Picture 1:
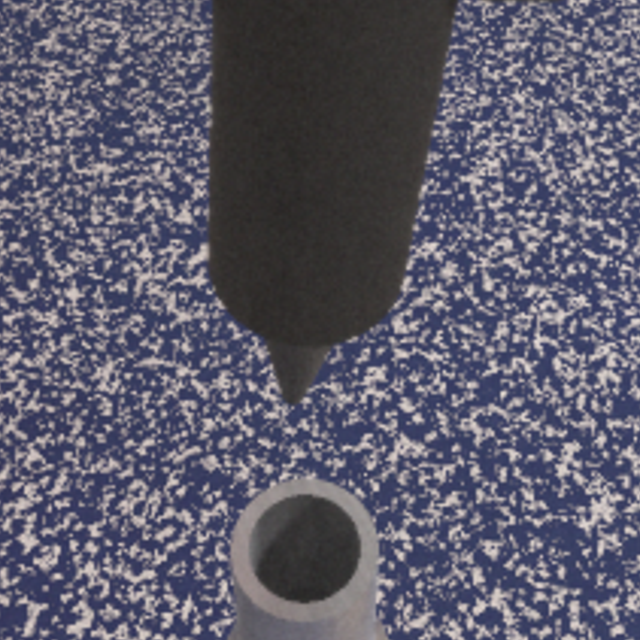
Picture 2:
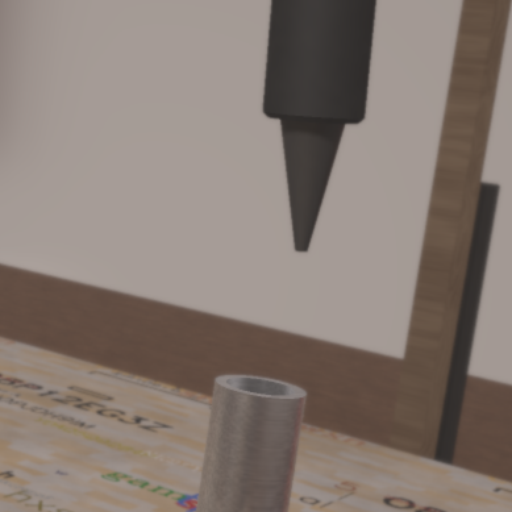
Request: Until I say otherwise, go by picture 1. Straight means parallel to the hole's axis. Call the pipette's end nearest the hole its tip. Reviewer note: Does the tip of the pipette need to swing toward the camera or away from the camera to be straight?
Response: The tip needs to swing 3° toward the camera.

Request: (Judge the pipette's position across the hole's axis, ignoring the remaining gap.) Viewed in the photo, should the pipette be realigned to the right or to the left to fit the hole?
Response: Right

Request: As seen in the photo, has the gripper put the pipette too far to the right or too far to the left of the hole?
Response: It has put it too far to the left.

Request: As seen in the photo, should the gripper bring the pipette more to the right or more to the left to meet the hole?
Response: It should bring it more to the right.

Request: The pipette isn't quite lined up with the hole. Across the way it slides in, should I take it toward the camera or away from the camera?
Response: toward

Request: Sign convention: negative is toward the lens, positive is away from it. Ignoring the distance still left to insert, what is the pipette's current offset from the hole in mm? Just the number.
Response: 3.6

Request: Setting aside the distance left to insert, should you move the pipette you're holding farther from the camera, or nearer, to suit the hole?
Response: Nearer

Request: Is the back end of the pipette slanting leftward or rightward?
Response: It slants rightward.

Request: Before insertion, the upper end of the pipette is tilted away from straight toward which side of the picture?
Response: Right

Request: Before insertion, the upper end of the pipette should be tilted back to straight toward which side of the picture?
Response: Left
